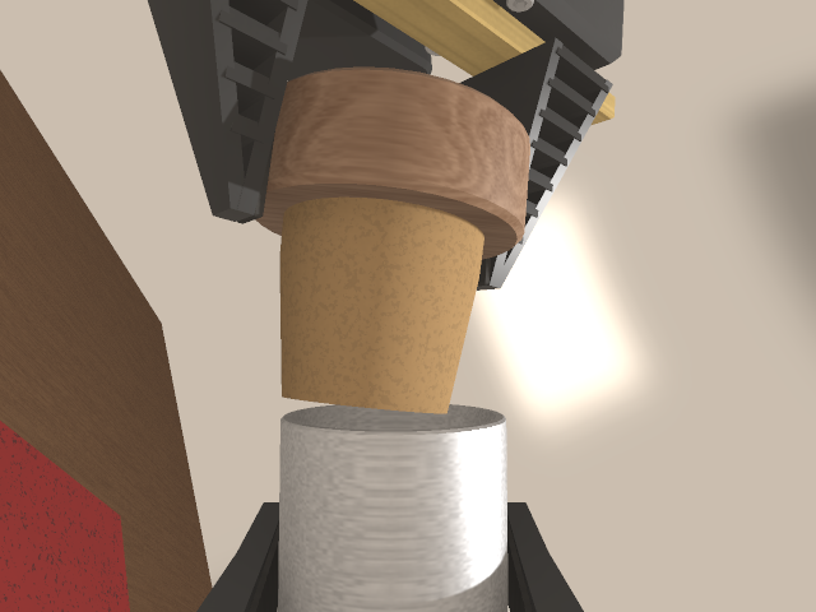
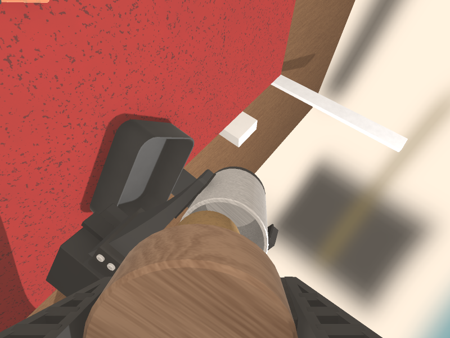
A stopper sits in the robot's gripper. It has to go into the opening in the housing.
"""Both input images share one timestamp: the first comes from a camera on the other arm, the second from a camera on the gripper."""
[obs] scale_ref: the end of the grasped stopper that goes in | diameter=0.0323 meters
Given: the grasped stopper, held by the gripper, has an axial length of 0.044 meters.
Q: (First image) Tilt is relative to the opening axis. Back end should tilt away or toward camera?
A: toward
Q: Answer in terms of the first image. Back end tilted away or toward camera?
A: away
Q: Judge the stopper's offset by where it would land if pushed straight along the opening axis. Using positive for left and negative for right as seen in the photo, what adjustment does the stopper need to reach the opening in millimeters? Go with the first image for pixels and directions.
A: -4.6 mm
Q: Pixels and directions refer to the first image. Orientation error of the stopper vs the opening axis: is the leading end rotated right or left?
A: left
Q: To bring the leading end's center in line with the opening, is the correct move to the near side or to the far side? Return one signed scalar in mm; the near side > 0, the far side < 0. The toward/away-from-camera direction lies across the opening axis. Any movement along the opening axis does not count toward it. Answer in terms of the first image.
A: -2.8
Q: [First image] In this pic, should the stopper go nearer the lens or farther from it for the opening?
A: Farther
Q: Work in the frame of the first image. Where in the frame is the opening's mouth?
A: (393, 414)
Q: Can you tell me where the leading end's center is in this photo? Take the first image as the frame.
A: (365, 404)
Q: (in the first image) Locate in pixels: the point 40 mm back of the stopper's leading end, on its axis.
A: (391, 164)
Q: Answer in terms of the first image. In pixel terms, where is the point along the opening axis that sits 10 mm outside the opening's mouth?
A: (394, 352)
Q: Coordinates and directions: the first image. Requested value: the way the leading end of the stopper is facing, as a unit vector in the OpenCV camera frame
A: [-0.10, 0.98, -0.15]
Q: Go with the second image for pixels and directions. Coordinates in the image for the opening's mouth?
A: (221, 241)
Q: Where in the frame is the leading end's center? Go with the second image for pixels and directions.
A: (207, 241)
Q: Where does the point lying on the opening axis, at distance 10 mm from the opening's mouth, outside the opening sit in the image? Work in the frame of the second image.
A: (217, 257)
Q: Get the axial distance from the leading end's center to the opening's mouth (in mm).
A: 1.9 mm
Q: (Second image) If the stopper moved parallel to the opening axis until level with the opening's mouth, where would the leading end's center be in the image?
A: (208, 239)
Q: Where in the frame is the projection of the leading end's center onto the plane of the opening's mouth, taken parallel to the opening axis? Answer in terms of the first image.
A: (365, 416)
